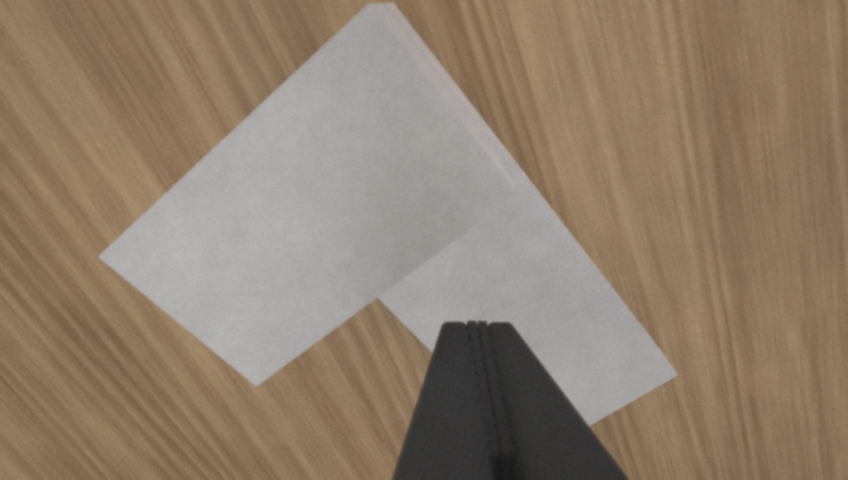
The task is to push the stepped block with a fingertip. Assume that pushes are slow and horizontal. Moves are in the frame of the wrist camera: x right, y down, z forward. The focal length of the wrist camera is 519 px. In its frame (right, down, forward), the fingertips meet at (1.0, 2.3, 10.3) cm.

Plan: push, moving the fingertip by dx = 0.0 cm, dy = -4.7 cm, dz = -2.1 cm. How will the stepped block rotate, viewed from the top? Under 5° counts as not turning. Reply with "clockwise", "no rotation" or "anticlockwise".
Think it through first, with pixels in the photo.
The push goes from (474, 356) to (489, 92).
In the photo, it goes mostly up.
The center of mass is at (413, 221). Projected to the push's height, it's at (412, 292).
The push's line passes right of the center of mass.
Pushing up, right of the center of mass, turns it counterclockwise.
Answer: anticlockwise

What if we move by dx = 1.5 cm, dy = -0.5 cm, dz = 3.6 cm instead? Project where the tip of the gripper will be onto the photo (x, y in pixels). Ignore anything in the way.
(515, 308)

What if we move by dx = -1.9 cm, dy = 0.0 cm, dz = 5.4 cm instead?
(393, 316)

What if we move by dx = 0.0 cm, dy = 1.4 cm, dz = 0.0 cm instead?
(474, 426)
